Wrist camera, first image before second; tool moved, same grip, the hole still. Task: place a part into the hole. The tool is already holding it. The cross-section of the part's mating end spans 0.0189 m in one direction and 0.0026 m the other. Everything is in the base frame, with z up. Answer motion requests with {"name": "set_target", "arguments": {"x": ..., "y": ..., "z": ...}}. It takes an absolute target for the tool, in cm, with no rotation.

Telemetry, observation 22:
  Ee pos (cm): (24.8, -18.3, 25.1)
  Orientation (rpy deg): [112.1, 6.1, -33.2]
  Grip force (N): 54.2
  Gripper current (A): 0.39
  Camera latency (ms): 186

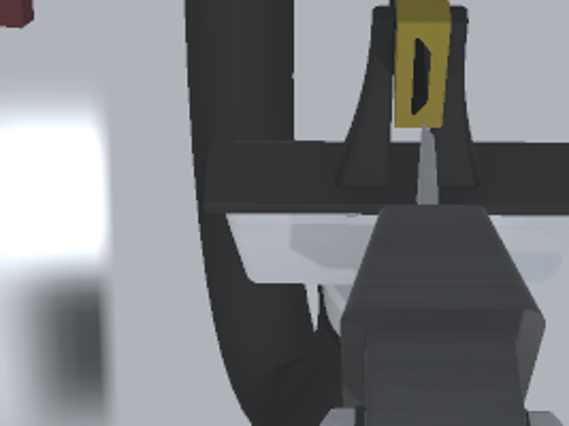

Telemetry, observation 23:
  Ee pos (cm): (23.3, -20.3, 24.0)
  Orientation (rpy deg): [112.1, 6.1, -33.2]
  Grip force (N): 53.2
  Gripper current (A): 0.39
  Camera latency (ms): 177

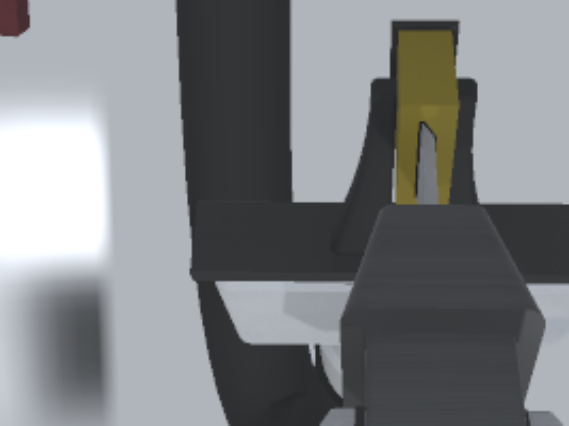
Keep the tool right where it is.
{"name": "set_target", "arguments": {"x": 23.3, "y": -20.3, "z": 24.0}}
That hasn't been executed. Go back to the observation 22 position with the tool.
{"name": "set_target", "arguments": {"x": 24.8, "y": -18.3, "z": 25.1}}
